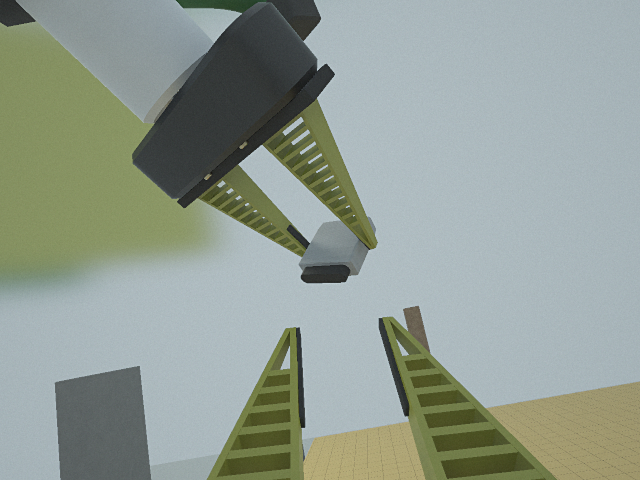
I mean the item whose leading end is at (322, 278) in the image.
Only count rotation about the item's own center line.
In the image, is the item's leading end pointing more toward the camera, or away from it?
Toward
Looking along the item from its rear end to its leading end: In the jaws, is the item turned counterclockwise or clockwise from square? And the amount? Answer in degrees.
17° counterclockwise
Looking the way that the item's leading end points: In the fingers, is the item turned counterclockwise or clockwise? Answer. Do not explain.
Counterclockwise
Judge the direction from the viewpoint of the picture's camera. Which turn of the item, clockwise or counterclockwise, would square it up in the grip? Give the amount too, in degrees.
17° counterclockwise
